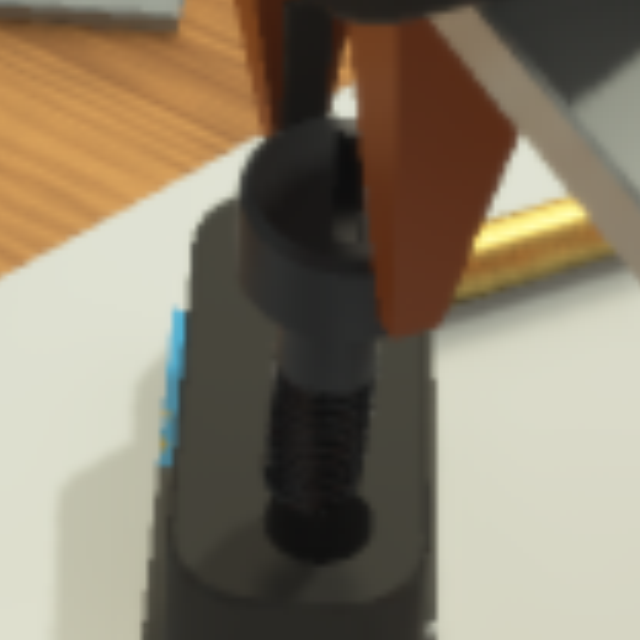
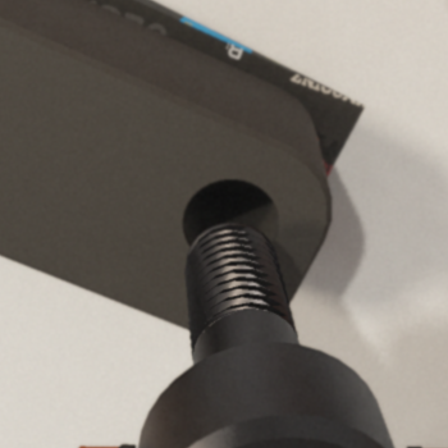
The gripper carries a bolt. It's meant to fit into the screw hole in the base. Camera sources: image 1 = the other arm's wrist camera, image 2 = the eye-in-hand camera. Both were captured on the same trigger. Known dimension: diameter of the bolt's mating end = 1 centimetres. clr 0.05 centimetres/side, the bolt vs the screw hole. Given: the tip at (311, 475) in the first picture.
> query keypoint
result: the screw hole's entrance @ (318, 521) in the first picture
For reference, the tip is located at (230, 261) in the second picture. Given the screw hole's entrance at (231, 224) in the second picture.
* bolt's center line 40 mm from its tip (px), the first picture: (347, 189)
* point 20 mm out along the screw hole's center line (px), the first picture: (328, 378)
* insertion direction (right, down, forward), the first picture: [-0.02, 0.76, 0.65]
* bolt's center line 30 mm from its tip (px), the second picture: (261, 443)
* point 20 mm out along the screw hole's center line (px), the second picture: (230, 315)
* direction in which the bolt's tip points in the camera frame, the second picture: [-0.13, -0.32, 0.94]
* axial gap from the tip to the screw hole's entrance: 7.1 mm
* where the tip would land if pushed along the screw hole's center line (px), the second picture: (231, 233)
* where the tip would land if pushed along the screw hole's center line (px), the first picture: (307, 524)
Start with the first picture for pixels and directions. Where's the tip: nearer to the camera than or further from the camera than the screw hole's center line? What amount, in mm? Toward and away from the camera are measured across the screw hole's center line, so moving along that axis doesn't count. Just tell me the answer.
nearer, 0.5 mm
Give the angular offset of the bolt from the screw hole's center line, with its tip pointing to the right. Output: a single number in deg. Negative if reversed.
-2
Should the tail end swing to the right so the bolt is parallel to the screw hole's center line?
no
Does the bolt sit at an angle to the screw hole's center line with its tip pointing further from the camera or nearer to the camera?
further
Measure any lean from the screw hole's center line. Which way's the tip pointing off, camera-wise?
Away from the camera.
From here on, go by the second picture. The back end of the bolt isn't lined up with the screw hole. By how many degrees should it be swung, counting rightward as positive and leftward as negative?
-5°
